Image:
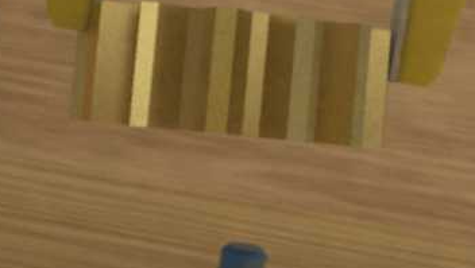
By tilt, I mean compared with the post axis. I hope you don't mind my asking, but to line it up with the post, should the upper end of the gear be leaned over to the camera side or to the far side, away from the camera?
Camera side
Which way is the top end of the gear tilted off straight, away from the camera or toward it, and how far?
Away from the camera, 7 degrees
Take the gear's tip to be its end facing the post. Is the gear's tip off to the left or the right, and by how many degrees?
The right, 4°
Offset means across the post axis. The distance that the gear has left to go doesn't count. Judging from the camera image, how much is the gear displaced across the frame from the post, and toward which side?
4.9 mm toward the left
